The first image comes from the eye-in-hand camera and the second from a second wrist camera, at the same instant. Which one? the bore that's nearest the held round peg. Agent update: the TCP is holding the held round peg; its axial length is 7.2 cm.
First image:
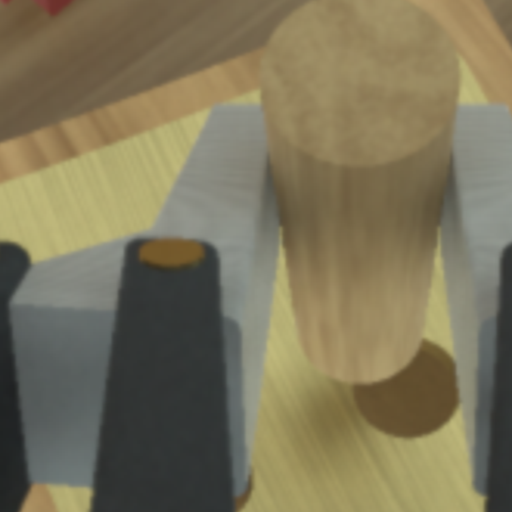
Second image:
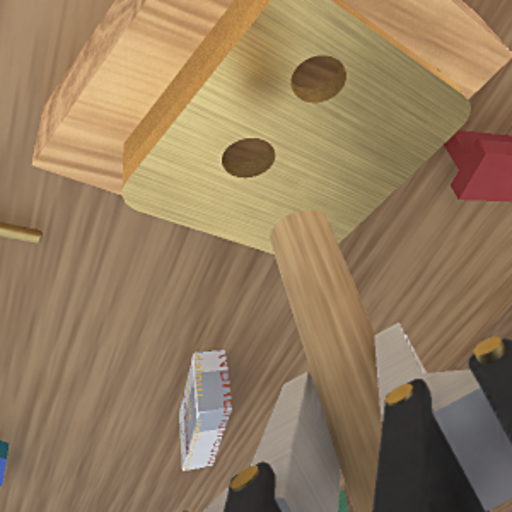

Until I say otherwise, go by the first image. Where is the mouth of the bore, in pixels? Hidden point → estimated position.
x=407, y=386

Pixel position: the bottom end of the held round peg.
x=359, y=324

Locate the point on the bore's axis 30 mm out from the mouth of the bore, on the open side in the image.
x=427, y=343

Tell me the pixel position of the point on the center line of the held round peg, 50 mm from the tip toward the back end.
x=359, y=179

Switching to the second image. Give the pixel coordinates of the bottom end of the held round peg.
x=299, y=231

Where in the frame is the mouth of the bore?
x=248, y=158

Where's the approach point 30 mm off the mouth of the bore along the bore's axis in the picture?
x=264, y=231

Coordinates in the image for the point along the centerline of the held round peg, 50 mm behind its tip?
x=364, y=411

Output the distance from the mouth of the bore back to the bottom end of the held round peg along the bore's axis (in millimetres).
33.9 mm

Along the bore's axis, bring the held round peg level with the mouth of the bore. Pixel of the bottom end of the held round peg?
x=277, y=149

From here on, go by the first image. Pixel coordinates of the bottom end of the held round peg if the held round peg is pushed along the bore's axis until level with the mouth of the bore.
x=347, y=375

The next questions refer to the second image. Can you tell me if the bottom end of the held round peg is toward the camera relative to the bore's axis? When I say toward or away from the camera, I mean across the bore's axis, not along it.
Yes

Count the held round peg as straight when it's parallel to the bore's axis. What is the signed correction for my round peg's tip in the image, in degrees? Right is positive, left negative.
4°

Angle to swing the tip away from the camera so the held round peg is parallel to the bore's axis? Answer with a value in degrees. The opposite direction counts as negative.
1
